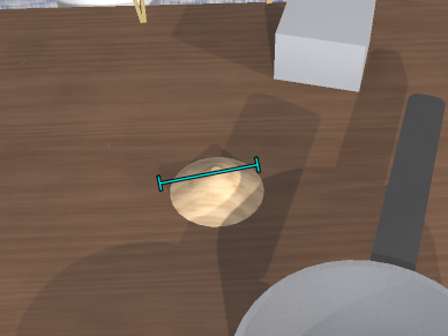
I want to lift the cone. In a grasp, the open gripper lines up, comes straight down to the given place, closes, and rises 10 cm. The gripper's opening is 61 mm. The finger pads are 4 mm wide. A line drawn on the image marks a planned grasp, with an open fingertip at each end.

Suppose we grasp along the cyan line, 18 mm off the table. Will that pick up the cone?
No.
